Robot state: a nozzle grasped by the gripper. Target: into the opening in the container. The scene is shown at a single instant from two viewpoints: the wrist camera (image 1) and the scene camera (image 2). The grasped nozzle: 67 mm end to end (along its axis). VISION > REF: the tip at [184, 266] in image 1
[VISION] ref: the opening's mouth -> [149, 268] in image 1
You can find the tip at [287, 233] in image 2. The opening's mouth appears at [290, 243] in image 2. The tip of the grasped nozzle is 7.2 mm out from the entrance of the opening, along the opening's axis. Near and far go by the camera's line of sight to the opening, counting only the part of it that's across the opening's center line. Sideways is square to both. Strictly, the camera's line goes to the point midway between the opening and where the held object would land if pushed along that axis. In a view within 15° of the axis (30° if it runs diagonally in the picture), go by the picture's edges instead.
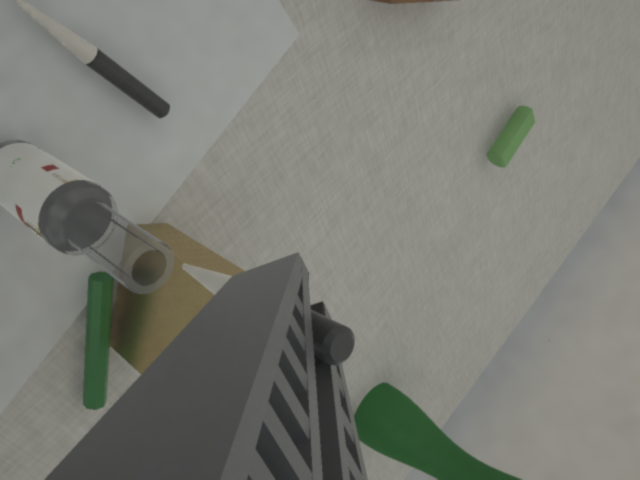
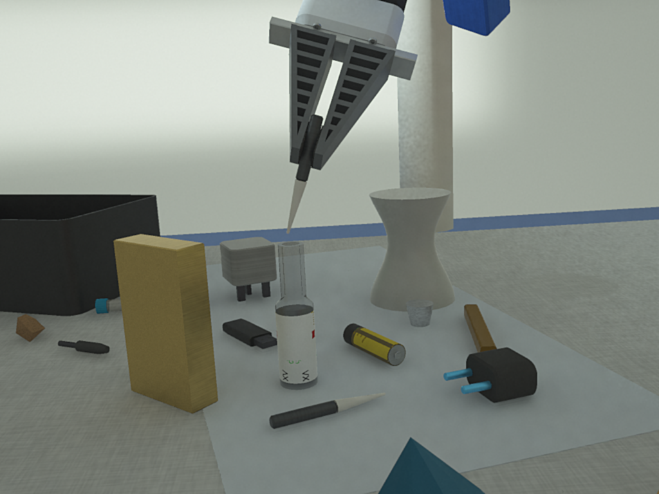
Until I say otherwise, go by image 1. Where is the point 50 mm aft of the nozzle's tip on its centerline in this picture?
[289, 320]
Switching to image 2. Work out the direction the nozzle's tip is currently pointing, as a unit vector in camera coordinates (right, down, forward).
[-0.25, 0.95, 0.16]
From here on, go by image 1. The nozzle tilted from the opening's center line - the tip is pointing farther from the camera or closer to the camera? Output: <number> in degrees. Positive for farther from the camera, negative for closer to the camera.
17
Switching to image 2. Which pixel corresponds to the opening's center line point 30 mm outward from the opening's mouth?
[287, 191]
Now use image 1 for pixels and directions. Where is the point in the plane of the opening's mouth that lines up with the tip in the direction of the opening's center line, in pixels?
[168, 255]
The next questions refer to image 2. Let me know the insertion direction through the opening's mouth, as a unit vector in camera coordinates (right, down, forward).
[0.05, 0.98, 0.22]
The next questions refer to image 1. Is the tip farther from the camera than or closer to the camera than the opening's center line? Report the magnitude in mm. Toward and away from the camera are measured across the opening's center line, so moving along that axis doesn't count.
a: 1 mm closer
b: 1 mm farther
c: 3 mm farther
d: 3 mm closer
c
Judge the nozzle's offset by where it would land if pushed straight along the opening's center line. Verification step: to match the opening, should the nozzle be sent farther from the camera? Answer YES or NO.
NO
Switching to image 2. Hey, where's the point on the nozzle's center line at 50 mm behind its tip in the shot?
[310, 145]
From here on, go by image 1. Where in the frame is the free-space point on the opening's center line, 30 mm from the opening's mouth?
[221, 319]
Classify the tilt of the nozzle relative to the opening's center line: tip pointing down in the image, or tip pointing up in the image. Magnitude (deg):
down, 2°
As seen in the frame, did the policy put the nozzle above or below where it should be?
Above
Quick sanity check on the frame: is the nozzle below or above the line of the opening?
Above
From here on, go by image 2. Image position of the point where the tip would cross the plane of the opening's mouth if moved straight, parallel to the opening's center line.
[288, 246]
